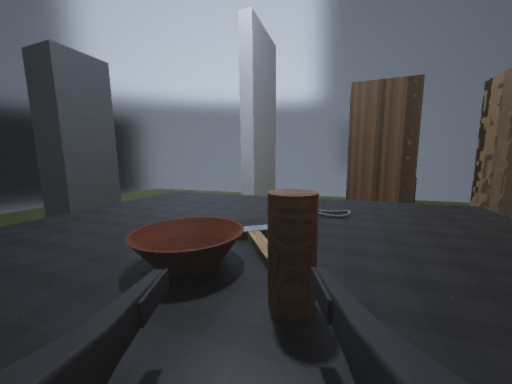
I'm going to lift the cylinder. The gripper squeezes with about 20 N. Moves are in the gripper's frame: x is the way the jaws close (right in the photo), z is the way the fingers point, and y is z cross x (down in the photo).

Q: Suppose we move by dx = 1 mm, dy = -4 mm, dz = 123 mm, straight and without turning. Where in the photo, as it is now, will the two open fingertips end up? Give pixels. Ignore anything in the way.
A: (208, 220) and (286, 219)

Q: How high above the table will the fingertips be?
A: 52 mm

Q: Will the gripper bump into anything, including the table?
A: Yes.
